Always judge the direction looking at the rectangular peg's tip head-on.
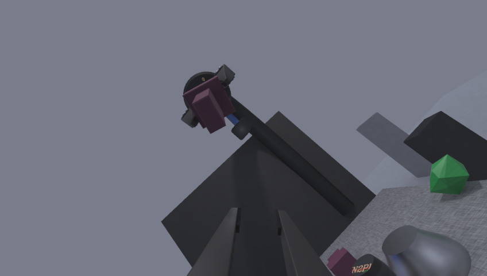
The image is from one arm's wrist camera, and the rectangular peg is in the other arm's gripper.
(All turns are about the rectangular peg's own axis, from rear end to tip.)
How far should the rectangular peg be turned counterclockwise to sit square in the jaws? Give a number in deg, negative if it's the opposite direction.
+22
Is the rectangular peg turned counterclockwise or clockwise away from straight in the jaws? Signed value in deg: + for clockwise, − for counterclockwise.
+22
